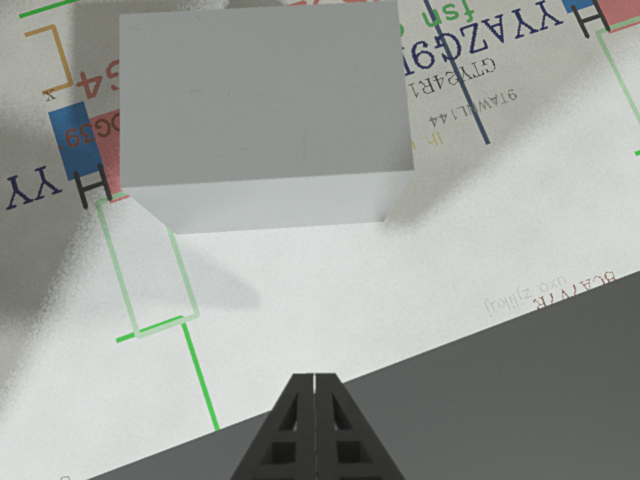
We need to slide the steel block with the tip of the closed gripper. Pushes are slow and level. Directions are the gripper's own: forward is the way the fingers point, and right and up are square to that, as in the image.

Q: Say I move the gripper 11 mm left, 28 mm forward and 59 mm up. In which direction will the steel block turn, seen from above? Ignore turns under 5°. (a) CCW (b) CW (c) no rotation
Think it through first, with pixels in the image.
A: The push goes from (314, 382) to (266, 111).
In the image, it goes mostly up.
The center of mass is at (271, 133). Projected to the push's height, it's at (269, 123).
The push's line passes through the center of mass.
Pushing up, through the center of mass, slides it with almost no turn.
Answer: c
